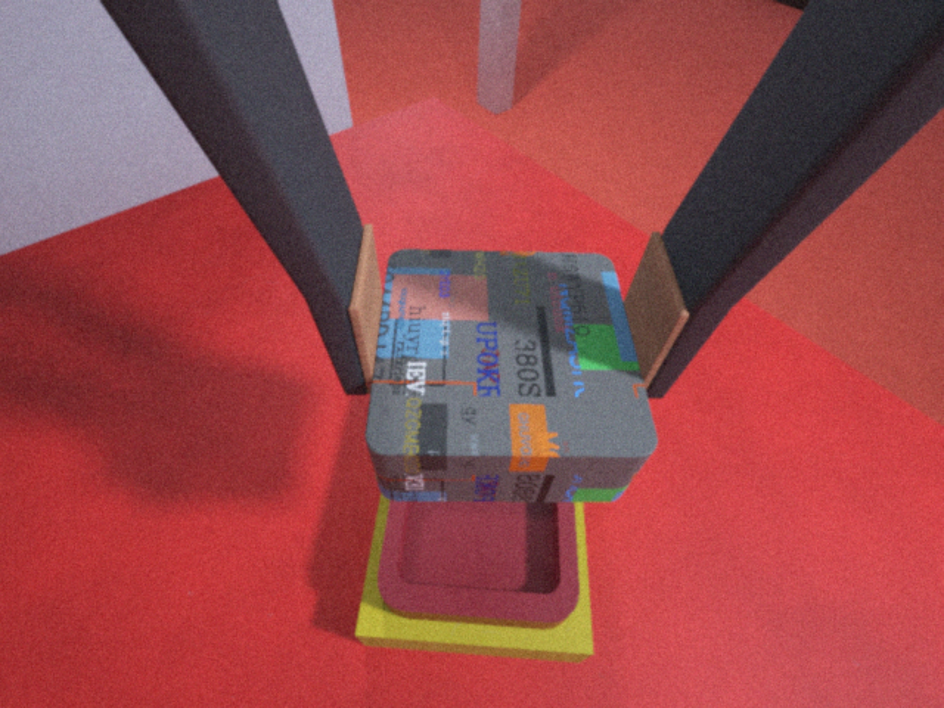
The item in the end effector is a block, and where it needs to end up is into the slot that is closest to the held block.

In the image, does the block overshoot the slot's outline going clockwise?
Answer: No.
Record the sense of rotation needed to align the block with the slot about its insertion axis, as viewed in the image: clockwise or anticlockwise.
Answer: clockwise
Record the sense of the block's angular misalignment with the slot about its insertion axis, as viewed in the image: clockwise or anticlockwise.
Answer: anticlockwise
